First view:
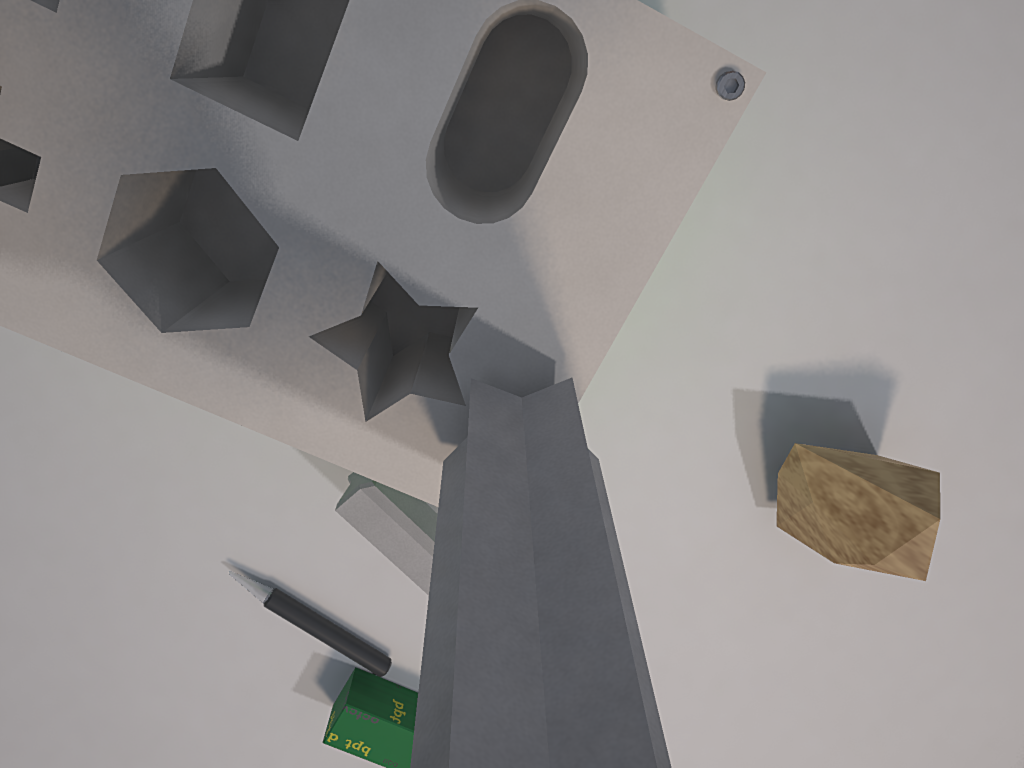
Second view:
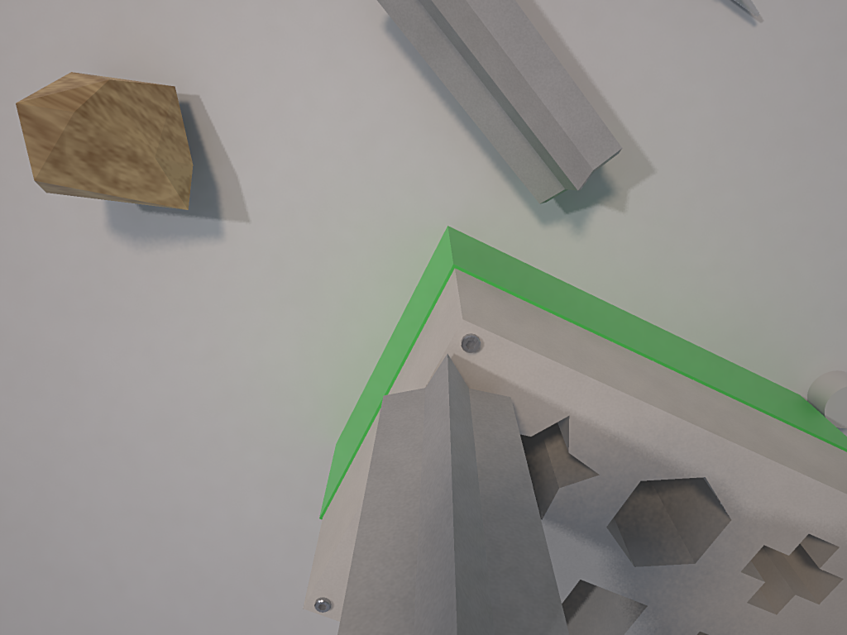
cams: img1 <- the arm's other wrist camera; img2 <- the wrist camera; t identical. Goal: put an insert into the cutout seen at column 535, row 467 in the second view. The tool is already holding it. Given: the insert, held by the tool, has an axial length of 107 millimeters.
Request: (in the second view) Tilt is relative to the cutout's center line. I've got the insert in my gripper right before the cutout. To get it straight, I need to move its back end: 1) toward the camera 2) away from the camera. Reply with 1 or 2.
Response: 2
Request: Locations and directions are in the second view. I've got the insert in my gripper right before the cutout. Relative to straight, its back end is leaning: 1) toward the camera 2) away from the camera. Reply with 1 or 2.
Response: 1
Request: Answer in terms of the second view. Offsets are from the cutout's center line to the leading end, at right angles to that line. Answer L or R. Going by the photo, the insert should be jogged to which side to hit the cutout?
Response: R
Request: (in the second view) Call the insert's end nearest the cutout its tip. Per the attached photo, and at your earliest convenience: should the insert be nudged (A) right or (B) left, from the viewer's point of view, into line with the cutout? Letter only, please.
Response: A
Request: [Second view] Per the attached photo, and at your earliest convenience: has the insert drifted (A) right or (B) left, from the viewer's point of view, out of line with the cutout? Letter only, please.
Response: B
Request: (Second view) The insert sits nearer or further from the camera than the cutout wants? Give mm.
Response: Nearer, 26.7 mm.
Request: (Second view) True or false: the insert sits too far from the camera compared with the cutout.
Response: False
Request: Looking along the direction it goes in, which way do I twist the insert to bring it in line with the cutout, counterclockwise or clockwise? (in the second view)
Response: Twist it 26° clockwise.
